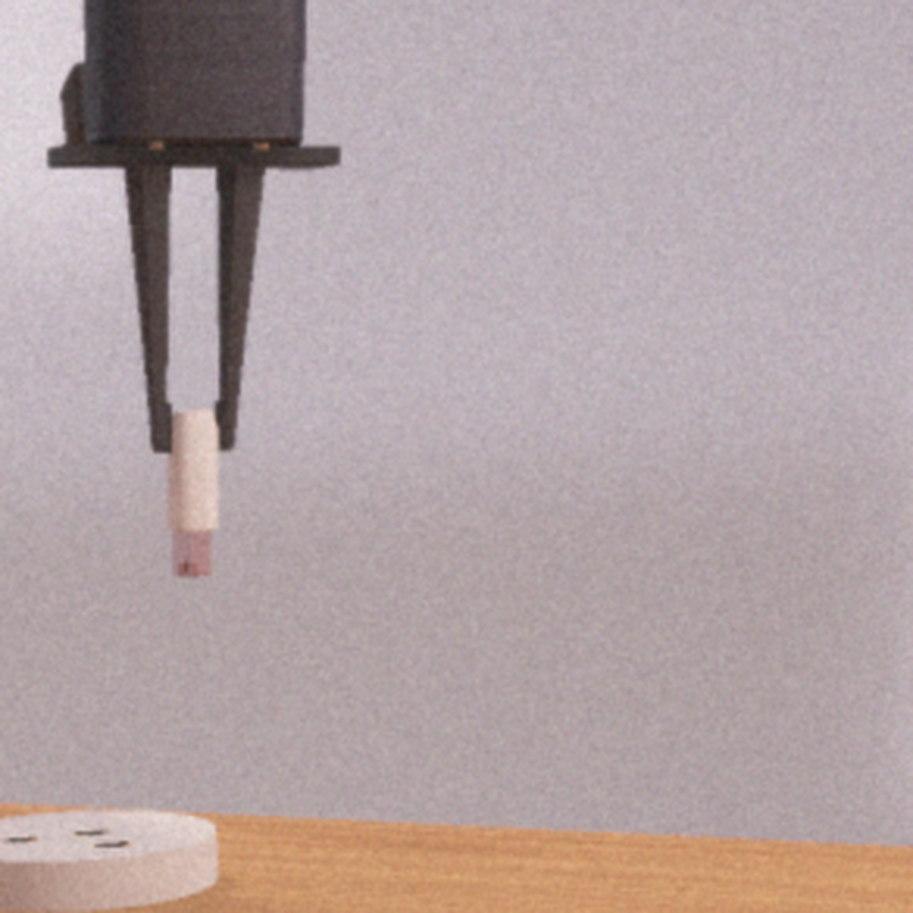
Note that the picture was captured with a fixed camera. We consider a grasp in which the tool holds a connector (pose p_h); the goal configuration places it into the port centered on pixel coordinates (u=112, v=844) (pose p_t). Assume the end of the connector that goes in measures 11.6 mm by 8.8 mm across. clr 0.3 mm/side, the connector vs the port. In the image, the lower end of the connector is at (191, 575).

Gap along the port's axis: 88 mm
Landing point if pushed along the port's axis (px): (200, 832)
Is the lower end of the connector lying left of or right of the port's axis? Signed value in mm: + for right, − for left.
31
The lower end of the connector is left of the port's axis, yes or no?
No
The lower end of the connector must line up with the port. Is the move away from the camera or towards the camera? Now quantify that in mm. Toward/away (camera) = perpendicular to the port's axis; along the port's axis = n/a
Can't tell exactly from this view: somewhere between 28 mm towards and 3 mm towards. A closer look or another angle would help.
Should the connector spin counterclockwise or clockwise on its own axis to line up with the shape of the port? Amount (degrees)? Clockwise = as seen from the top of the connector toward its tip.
Unclear from this view: probably between 31.0° clockwise and 12.0° counterclockwise. I'd look again from closer, or from another side.
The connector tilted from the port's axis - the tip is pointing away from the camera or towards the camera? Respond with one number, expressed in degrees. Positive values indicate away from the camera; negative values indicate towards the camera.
5.1
